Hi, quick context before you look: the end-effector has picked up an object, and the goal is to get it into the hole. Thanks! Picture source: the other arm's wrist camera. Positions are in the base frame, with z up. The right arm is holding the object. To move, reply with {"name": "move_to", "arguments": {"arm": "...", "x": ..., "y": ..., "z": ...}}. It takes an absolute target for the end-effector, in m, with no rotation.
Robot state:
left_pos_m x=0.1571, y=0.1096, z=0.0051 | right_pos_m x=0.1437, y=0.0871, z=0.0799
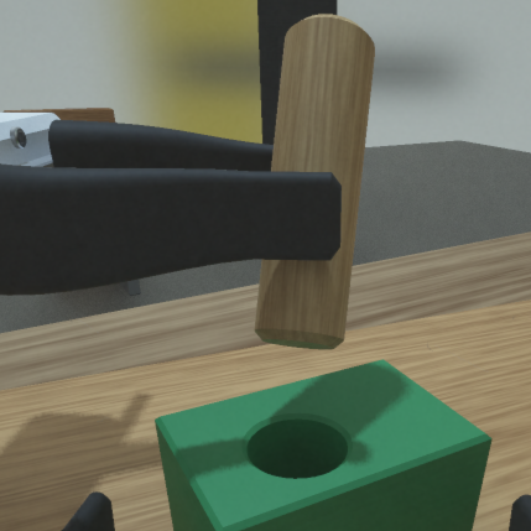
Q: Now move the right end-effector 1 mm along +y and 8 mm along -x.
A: {"name": "move_to", "arguments": {"arm": "right", "x": 0.1357, "y": 0.0881, "z": 0.0799}}
